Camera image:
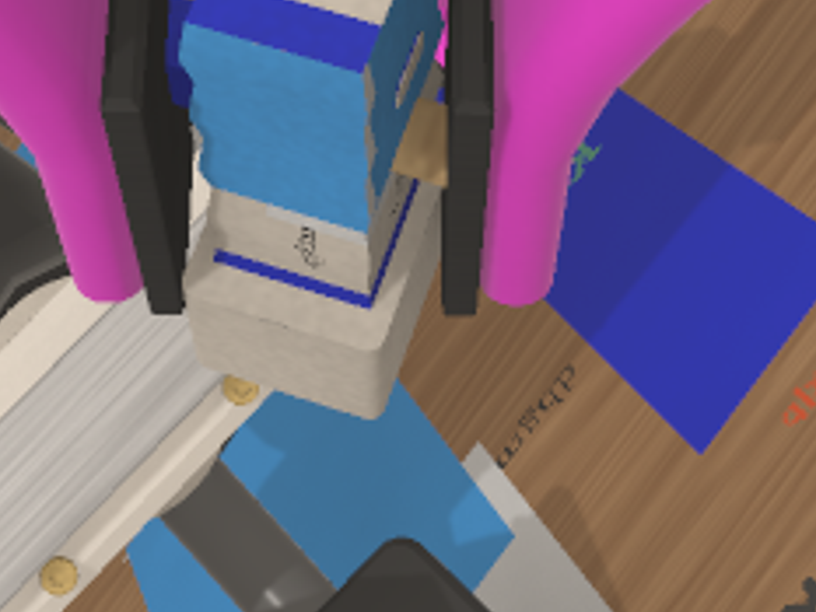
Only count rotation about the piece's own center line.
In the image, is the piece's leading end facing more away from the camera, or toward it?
away
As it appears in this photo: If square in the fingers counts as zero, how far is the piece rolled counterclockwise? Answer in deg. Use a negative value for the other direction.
-18
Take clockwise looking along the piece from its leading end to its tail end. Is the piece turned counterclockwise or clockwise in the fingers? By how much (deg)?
counterclockwise, 18°
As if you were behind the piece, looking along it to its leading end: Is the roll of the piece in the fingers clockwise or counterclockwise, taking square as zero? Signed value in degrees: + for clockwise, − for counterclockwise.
18
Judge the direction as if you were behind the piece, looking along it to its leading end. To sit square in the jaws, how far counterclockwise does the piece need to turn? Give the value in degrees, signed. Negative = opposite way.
18
